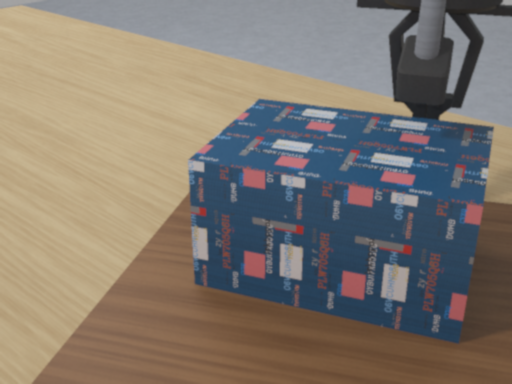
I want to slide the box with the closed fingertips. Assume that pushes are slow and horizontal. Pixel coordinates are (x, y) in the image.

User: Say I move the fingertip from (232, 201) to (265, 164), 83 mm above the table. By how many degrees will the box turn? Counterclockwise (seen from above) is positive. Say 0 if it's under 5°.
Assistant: -10
